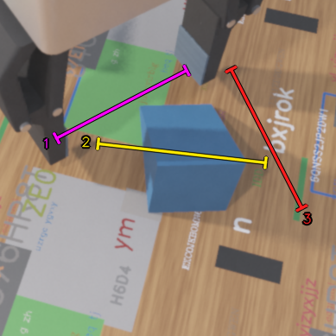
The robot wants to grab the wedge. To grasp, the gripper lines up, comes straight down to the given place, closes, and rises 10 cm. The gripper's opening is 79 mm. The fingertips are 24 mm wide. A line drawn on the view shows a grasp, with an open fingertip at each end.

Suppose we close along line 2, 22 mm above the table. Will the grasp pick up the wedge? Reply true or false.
true
